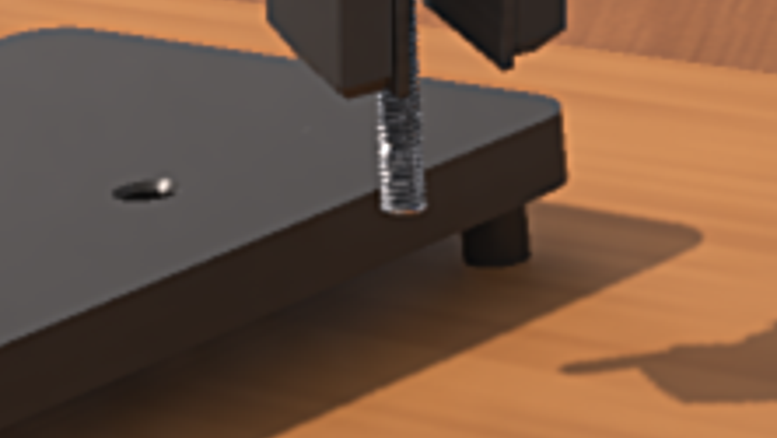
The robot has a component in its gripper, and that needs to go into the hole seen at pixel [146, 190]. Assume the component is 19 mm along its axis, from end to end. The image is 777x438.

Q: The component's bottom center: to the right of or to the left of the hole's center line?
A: right

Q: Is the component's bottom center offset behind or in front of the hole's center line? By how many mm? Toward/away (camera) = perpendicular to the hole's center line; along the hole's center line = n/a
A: in front, 15.7 mm

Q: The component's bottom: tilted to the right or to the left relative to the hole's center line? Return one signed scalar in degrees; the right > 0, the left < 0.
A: -3.3

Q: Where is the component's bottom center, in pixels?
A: [403, 208]

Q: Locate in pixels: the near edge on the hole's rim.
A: [147, 198]

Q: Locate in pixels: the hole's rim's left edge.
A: [119, 193]

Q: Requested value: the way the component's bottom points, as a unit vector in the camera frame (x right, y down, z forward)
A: [0.07, 0.97, 0.21]

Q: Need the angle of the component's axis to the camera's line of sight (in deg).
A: 74.6°

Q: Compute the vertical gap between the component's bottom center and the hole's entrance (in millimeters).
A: 1.6 mm

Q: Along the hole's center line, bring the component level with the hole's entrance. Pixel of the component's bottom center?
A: [406, 230]

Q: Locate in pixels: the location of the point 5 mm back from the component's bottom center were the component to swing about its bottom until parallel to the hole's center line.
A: [396, 138]
